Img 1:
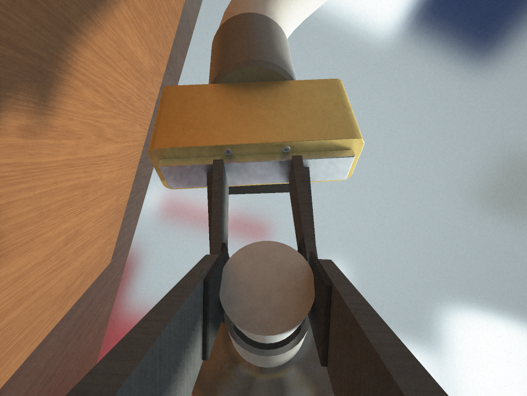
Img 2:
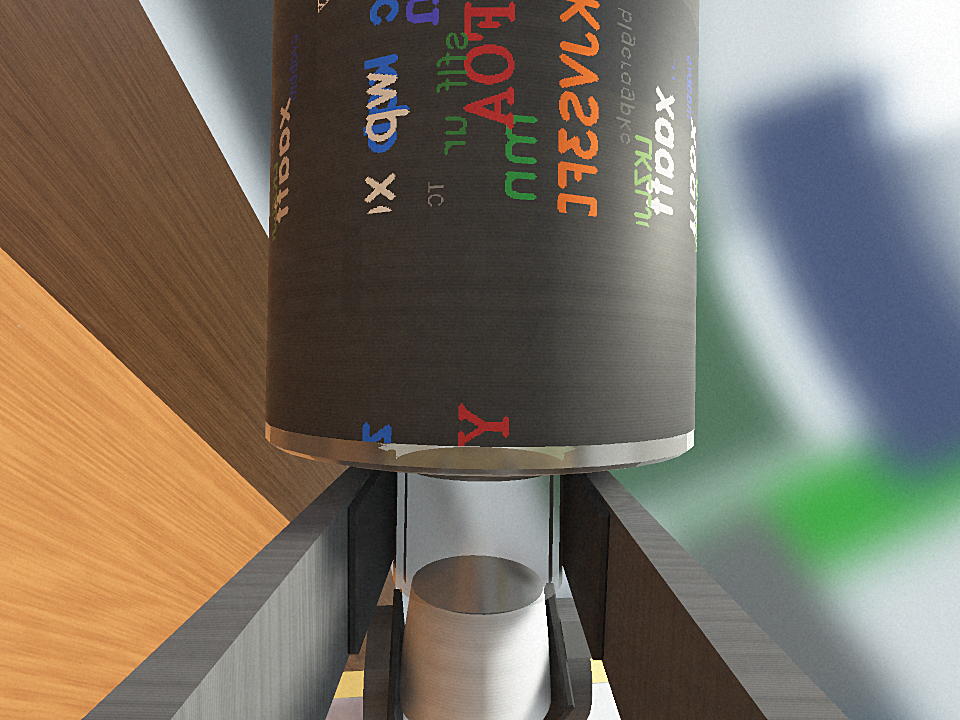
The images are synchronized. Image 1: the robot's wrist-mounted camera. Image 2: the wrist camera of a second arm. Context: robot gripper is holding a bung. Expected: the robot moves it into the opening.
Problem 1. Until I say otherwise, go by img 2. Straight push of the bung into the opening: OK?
Yes. It's lined up and straight, so push it straight in.
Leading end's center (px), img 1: [267, 304]
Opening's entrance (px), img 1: [267, 306]
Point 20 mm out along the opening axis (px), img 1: [267, 287]
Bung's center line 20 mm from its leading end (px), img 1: [267, 286]
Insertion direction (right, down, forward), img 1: [0.01, 0.64, 0.77]
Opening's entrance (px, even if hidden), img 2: [477, 572]
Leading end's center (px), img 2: [477, 581]
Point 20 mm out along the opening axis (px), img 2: [476, 664]
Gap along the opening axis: 1.9 mm
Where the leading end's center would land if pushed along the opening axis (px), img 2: [477, 572]
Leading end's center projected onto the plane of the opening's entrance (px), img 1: [267, 306]
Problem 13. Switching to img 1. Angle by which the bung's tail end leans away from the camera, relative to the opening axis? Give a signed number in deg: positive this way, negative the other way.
-1.4
